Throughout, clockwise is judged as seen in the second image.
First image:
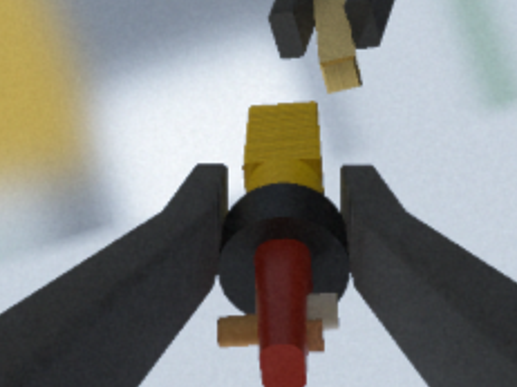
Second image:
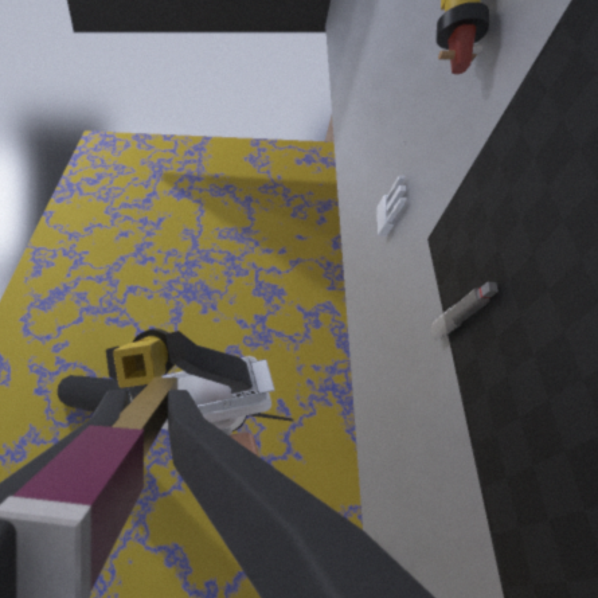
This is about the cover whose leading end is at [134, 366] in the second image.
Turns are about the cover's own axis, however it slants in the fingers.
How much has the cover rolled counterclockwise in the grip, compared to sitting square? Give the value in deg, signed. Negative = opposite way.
-5
